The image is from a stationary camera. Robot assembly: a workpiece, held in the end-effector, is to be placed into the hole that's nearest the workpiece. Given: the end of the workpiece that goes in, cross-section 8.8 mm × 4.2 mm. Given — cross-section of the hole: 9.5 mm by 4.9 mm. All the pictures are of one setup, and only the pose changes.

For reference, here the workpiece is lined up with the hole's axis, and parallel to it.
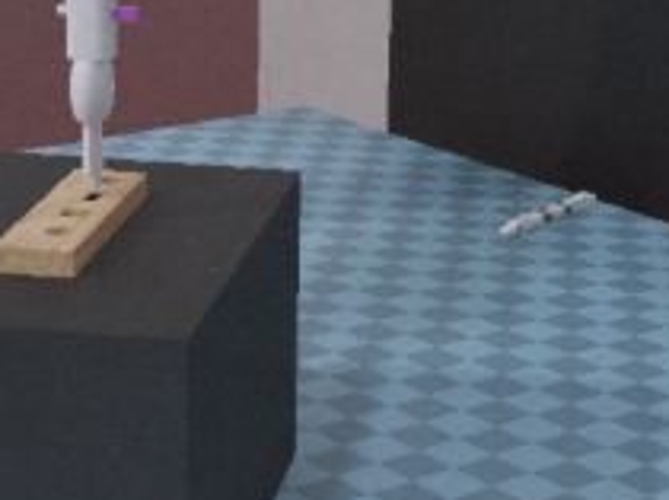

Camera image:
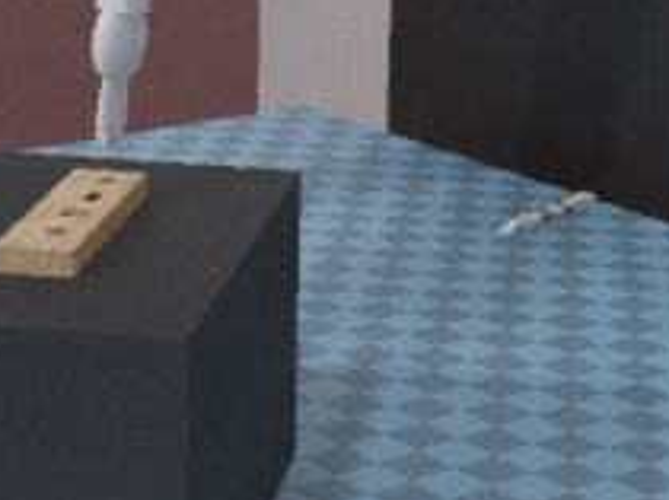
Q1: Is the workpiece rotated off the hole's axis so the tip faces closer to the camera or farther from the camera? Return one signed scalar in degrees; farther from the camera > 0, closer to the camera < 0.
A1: -1.8
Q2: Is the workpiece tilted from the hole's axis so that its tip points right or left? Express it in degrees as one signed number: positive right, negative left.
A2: -6.2

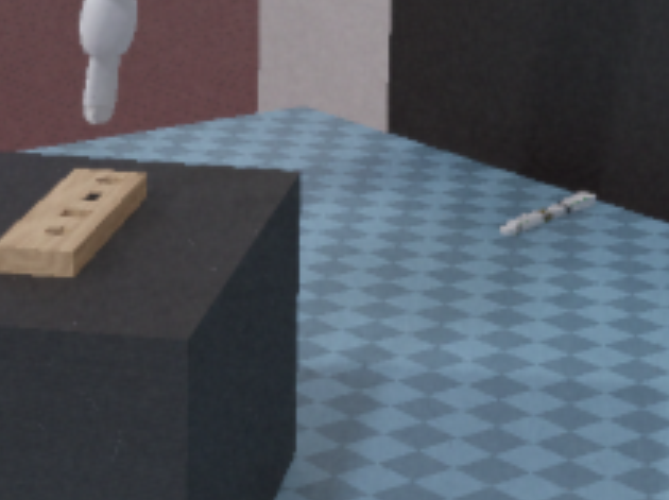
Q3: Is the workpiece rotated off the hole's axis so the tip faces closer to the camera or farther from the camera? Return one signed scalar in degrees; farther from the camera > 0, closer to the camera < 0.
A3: 2.1
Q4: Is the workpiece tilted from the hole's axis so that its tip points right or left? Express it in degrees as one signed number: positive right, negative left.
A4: -6.4

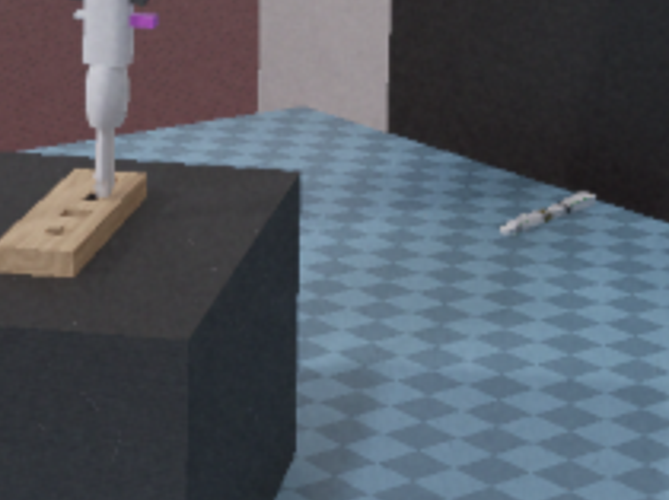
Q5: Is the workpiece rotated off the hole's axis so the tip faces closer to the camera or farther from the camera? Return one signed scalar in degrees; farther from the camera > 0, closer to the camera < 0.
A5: -1.4
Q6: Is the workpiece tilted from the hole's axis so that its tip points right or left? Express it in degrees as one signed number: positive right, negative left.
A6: -1.9
